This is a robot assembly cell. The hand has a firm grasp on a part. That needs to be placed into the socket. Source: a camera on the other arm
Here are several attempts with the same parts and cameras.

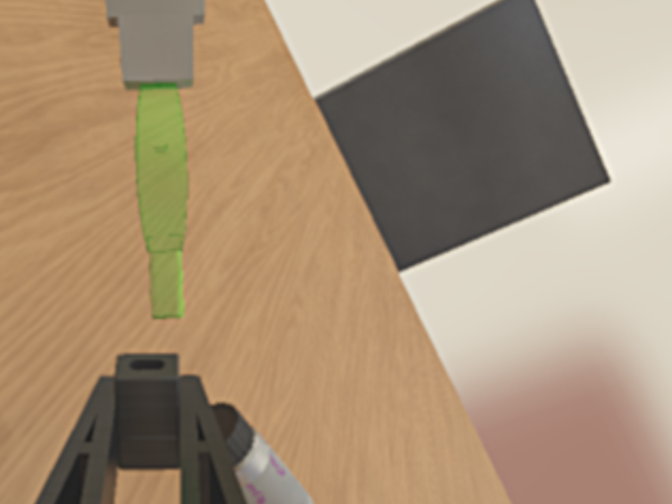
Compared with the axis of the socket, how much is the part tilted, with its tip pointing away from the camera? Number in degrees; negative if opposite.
-20
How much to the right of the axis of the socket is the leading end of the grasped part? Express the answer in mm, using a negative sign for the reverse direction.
4.4

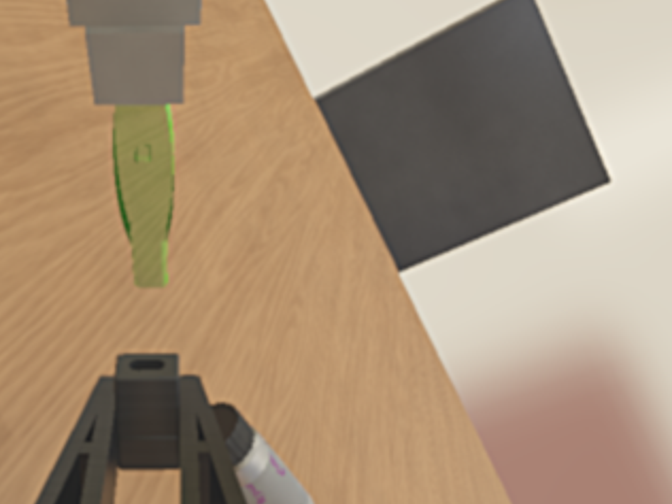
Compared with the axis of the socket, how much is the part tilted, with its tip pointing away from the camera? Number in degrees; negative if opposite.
22
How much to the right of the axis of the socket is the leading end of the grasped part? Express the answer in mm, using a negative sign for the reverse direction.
1.3

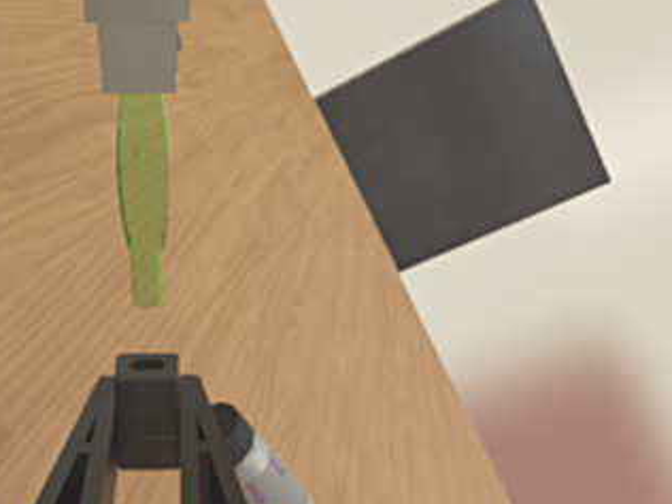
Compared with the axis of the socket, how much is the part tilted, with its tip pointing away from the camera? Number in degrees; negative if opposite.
0
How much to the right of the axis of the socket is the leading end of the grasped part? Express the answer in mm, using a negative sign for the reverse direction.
0.7
